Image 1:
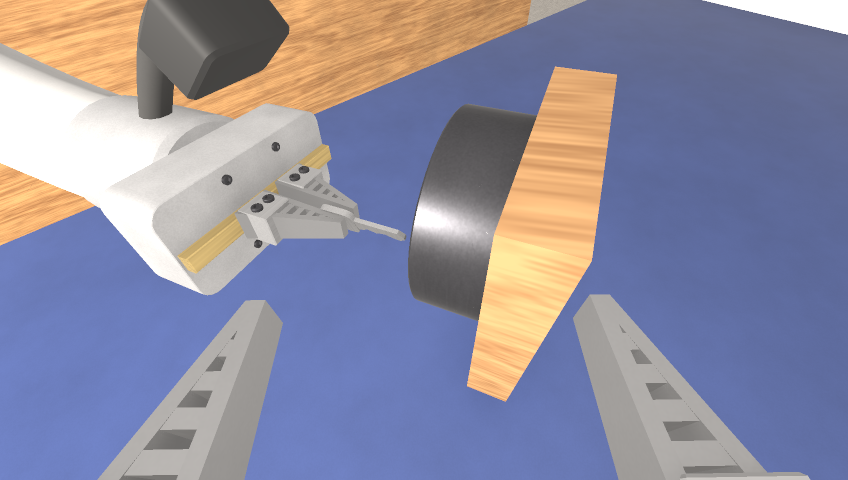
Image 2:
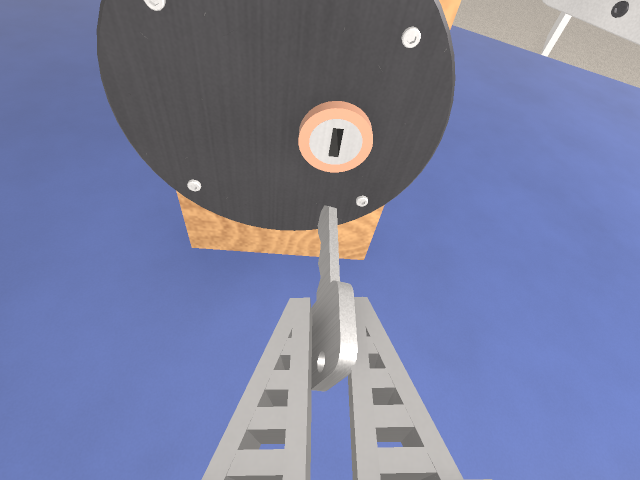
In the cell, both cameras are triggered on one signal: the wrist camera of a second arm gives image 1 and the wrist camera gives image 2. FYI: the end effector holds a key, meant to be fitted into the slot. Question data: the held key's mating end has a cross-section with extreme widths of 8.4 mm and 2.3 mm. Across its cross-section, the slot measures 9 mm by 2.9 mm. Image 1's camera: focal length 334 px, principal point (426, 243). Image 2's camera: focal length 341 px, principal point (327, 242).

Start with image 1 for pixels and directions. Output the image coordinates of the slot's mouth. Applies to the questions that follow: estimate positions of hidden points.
(429, 230)
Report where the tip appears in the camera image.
(405, 237)
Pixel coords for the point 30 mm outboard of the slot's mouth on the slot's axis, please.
(369, 213)
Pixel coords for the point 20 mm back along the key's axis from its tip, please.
(369, 226)
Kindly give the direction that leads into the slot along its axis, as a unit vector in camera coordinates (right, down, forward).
[0.92, 0.27, -0.26]
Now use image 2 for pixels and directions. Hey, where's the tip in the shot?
(326, 209)
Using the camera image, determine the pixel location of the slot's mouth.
(335, 143)
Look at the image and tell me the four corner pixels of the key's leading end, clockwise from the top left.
(324, 205), (332, 207), (328, 213), (320, 211)
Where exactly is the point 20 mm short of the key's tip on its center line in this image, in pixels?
(327, 270)
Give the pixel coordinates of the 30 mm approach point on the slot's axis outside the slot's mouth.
(339, 225)
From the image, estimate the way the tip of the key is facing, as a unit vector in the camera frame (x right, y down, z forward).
[-0.01, -0.78, 0.63]
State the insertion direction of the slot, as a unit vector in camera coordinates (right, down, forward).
[-0.01, -0.78, 0.63]
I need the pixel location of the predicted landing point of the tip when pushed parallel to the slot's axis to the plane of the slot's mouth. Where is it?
(326, 177)
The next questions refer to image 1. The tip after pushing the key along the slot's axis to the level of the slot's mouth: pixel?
(430, 245)
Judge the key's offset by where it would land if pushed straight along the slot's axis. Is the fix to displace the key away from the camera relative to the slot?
No
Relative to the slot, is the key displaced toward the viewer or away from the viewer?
Away from the viewer
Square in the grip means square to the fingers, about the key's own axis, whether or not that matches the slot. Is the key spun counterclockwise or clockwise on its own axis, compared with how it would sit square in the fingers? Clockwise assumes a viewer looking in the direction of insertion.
Clockwise
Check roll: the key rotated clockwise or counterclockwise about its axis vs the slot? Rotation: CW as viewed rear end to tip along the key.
Clockwise
